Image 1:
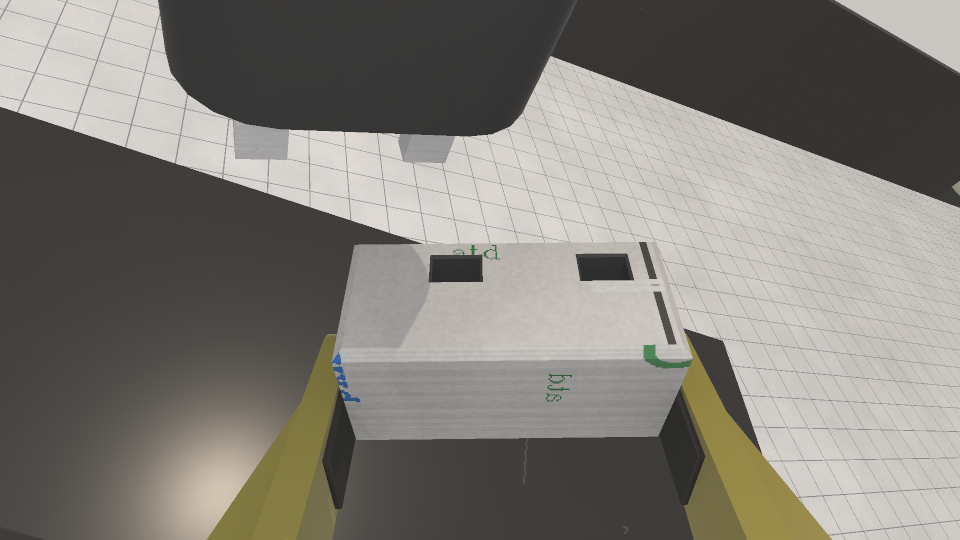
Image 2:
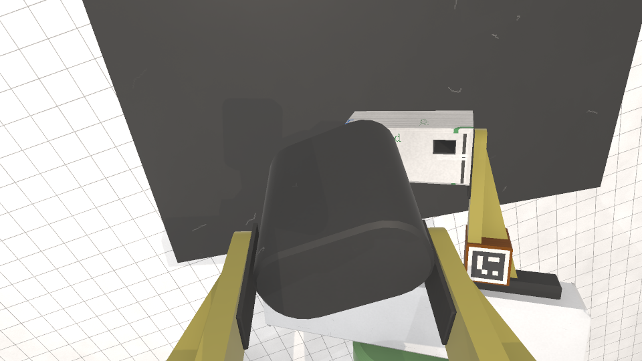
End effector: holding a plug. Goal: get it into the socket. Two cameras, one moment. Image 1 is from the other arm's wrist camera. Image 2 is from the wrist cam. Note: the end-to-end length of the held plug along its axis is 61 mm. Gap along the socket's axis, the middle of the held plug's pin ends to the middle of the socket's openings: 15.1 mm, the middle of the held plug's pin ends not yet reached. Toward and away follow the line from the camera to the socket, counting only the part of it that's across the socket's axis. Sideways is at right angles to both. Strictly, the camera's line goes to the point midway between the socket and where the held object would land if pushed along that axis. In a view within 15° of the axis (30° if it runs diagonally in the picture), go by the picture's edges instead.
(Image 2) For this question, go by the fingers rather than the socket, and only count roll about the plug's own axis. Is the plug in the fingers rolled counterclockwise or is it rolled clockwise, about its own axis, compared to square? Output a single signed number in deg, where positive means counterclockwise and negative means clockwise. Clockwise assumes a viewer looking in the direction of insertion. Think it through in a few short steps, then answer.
Across its tip, its midline runs from (295, 153) to (370, 125)
Square in the fingers, that would run from (291, 140) to (372, 138)
So it's rolled about 22° counterclockwise
=> 22
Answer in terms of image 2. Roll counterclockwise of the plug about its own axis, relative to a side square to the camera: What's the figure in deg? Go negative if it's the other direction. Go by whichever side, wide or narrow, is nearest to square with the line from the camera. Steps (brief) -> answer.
Across its tip, its midline runs from (295, 153) to (370, 125)
Square to the camera, that would run from (291, 142) to (372, 136)
So it's rolled about 19° counterclockwise
=> 19
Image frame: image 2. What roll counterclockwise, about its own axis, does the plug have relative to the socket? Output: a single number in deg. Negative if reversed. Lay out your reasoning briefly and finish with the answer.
Across its tip, its midline runs from (295, 153) to (370, 125)
Matched to the socket, that would run from (291, 144) to (372, 134)
So it's rolled about 16° counterclockwise
=> 16
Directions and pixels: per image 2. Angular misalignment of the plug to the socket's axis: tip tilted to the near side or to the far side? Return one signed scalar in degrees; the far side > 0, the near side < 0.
0
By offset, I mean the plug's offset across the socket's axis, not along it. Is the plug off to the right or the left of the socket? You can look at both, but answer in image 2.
It's off to the left.
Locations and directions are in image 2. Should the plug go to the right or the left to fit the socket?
It should go to the right.
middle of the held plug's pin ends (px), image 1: (344, 152)
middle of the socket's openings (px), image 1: (530, 267)
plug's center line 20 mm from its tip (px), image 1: (367, 29)
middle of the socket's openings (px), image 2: (413, 146)
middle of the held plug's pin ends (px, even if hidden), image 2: (331, 139)
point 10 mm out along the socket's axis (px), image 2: (409, 157)
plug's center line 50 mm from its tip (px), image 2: (339, 241)
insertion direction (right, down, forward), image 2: [0.31, -0.45, 0.84]
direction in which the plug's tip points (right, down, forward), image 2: [-0.02, -0.58, 0.81]
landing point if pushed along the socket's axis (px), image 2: (343, 125)
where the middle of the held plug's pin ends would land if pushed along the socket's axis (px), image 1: (361, 232)
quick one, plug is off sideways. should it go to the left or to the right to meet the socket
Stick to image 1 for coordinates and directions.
to the right
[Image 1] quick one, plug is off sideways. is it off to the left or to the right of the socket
to the left
